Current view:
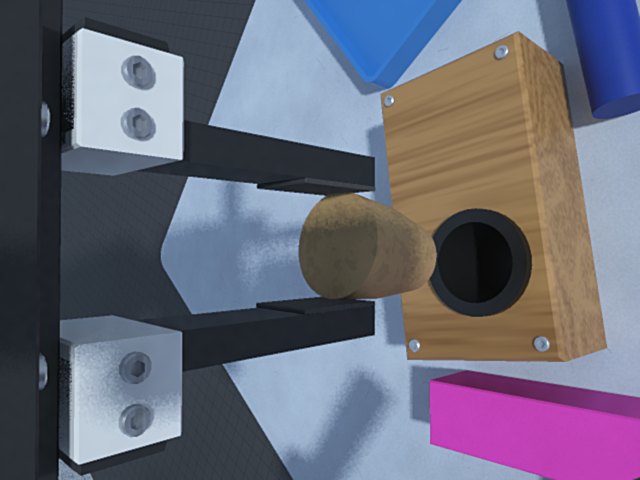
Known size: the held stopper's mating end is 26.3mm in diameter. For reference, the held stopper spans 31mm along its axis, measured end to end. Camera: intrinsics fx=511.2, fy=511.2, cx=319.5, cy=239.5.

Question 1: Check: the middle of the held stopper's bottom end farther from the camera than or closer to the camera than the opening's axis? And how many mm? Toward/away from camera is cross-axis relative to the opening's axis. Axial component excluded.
6.7 mm farther

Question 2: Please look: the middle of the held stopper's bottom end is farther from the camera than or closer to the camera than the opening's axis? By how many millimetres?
6.7 mm farther

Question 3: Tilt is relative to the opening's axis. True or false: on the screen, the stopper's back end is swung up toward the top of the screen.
True

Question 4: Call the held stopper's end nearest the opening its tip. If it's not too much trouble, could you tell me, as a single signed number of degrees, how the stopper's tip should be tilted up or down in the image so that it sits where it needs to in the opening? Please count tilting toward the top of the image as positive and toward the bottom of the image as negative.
+5.3°

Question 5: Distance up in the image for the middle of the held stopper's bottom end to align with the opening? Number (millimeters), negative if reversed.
-0.9

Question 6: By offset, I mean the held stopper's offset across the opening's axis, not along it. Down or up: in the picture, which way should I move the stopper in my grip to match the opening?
down

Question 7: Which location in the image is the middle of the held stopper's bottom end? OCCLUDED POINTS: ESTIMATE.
(407, 257)

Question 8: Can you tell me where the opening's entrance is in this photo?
(473, 262)

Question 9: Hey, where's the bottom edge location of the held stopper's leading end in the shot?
(404, 291)

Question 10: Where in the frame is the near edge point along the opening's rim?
(512, 263)

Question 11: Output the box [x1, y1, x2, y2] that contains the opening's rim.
[438, 221, 512, 303]

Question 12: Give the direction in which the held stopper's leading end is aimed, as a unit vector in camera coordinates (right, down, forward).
[0.71, 0.13, 0.69]

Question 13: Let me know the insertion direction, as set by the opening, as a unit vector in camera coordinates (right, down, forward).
[0.71, 0.04, 0.70]

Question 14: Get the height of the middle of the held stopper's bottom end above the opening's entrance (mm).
27.1
